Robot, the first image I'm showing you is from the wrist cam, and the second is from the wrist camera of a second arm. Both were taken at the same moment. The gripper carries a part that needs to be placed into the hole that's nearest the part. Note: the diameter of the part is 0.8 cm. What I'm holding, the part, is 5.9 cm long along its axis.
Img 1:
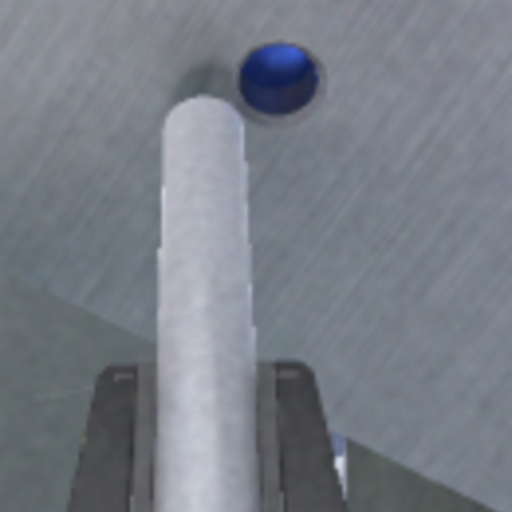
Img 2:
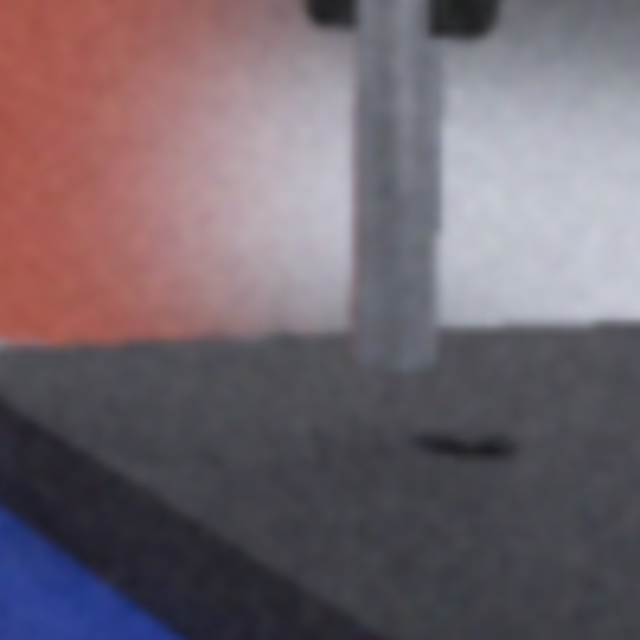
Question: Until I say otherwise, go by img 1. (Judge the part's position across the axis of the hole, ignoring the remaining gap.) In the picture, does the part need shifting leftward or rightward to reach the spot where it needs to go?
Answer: It needs shifting rightward.
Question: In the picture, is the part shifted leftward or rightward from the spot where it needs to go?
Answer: It's shifted leftward.
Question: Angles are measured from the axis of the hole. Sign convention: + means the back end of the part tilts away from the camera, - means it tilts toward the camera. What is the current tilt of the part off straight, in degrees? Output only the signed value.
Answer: +5
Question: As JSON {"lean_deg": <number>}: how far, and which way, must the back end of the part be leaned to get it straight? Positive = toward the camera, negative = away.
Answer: {"lean_deg": 5}
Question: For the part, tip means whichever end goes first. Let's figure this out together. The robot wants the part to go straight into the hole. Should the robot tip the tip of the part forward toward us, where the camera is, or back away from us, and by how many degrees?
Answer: Back away from us, 5 degrees.
